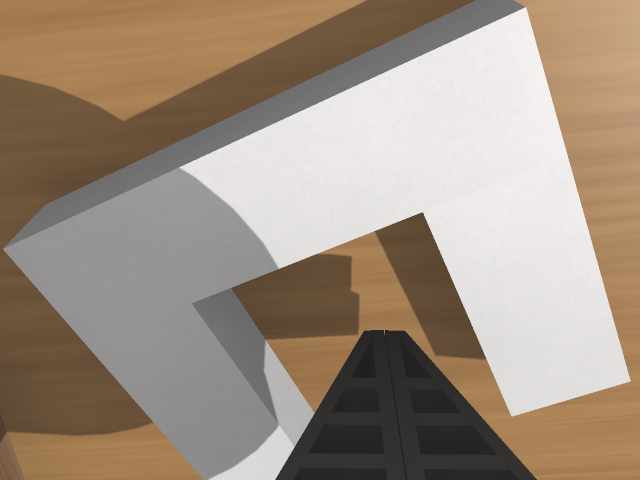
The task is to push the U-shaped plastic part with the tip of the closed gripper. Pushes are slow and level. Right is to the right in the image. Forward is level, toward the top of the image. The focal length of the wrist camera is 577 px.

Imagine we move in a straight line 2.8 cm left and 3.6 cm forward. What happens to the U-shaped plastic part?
It slides along with almost no turn.
